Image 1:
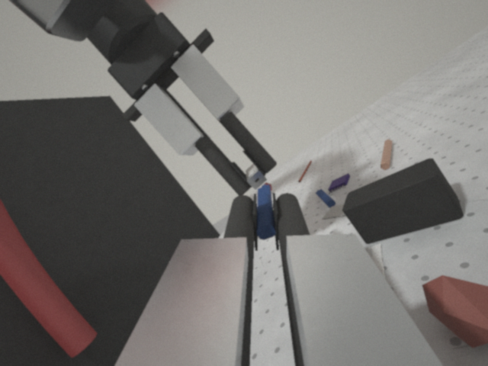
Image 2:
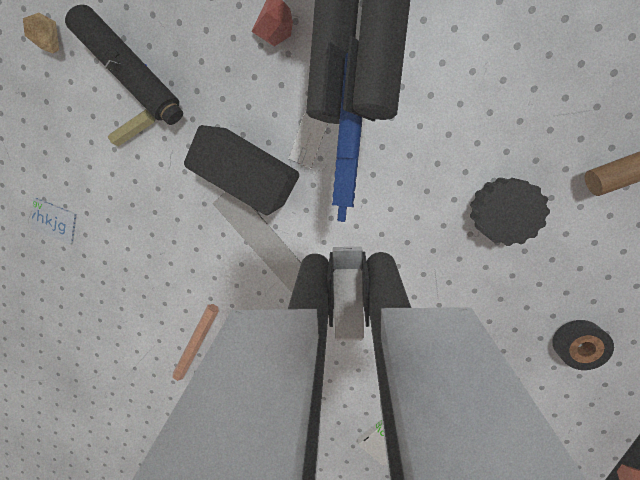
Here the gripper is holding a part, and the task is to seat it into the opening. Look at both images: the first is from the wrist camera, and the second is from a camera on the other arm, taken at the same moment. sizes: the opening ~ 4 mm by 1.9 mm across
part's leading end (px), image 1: (263, 185)
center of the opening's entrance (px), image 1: (257, 180)
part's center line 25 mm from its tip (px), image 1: (264, 199)
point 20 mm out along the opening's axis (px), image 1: (259, 187)
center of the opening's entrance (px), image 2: (347, 248)
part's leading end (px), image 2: (341, 221)
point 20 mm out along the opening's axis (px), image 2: (346, 199)
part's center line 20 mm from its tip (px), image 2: (346, 172)
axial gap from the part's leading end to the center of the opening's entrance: 0.011 m
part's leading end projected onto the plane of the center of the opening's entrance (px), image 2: (341, 247)
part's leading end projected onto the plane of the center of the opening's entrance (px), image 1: (262, 181)
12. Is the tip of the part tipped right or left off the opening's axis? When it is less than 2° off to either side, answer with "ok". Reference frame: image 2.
left
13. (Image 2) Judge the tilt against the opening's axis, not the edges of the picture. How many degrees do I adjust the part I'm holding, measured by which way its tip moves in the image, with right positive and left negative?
7°
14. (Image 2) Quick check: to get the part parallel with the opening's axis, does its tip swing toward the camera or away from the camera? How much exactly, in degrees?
0°
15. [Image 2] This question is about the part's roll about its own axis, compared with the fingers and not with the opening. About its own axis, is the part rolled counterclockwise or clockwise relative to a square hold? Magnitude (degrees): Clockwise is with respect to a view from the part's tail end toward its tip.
Hard to tell from this view: somewhere between 8° clockwise and 41° counterclockwise. I'd look again from closer, or from another side.
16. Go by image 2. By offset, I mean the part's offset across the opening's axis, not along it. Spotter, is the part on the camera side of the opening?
No
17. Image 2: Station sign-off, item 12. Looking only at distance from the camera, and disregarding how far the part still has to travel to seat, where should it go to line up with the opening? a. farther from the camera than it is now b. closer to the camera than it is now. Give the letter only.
b
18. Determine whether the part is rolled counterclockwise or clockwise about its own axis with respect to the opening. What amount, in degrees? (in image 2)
Unclear from this view: somewhere between 25° clockwise and 24° counterclockwise. A closer look or another angle would help.
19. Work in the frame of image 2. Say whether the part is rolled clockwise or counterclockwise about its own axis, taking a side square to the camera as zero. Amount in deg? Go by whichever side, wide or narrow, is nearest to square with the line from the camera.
Can't tell exactly from this view: probably between 64° clockwise and 11° clockwise. I'd look again from closer, or from another side.
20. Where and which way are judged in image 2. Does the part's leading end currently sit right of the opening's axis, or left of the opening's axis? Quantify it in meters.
0.002 m left
